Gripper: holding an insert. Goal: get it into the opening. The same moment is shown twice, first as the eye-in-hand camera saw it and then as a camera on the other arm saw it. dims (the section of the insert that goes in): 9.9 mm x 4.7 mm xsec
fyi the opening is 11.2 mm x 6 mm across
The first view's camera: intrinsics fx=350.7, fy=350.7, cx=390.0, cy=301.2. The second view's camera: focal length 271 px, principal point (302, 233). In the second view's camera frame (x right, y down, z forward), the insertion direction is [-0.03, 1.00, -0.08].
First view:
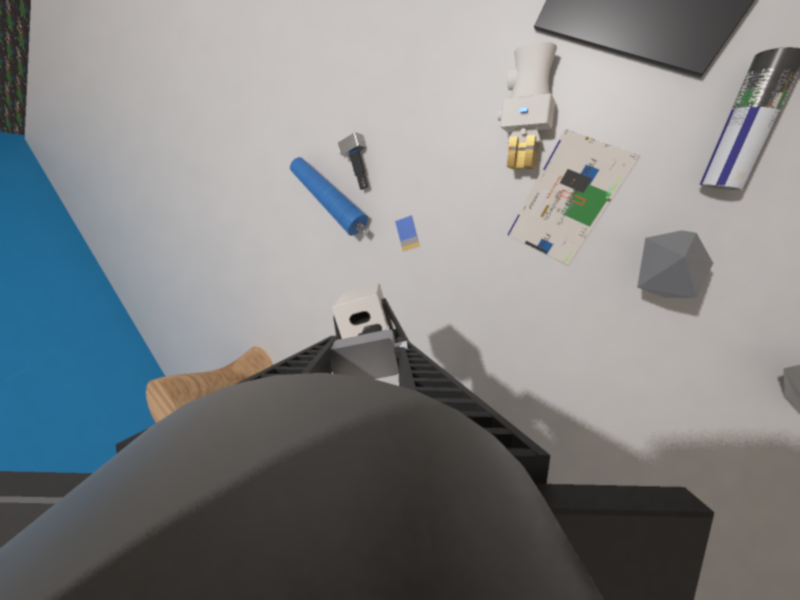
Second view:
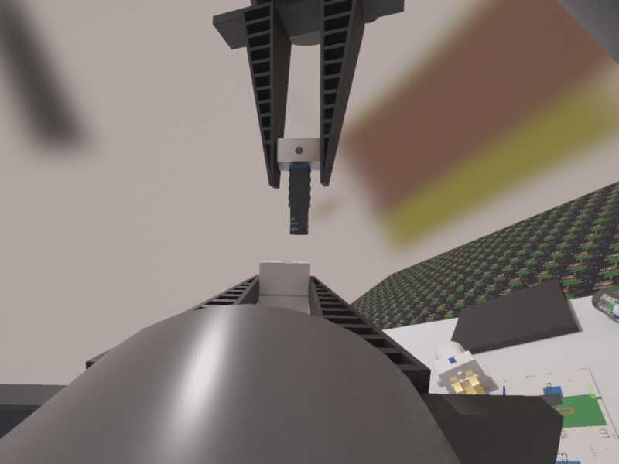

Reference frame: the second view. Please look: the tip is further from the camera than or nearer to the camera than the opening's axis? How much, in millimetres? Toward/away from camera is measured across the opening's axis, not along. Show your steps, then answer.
The second view: tip at (299, 234), opening at (285, 261)
The first view: tip at (372, 328), opening at (359, 318)
Let g be the gap along the axis, d the offset away from the second view's camera, and s the offset to the right in the second view
s ≈ 6.6 mm
In the second view it looks 14.7 mm out along the axis: 1.0 g + 0.02 d = 14.7
In the first view it looks 3.0 mm out along the axis: 0.25 g - 0.78 d - 0.58 s = 3.0
Solving: g = 14.8 mm, d = -4.0 mm
=> 4.0 mm nearer

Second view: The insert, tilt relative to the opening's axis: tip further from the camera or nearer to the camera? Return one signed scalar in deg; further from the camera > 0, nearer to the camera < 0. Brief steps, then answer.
Tip at (299, 234)
50 mm back along its center line: (300, 144)
If it were straight, that would be at (301, 143)
The difference has a component of 1.0 px further from the camera
At about 0.75 px/mm, that's 1.0 / 0.75 = 1.3 mm
Its tail end leans asin(1.3 / 50) = 1° that way, so its tip points nearer to the camera
=> -1

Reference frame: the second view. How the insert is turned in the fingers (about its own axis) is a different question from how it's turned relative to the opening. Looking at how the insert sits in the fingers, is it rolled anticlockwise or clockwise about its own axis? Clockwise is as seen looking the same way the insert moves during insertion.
Anticlockwise
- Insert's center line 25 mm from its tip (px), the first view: (368, 342)
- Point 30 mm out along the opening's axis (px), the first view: (354, 333)
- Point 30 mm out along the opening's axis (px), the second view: (287, 207)
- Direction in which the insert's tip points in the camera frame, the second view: [-0.01, 0.99, -0.11]
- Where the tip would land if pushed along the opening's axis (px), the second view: (298, 262)
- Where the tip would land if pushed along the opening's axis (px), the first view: (373, 321)

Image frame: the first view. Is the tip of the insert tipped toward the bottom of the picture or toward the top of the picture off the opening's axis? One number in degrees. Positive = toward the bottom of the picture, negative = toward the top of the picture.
1
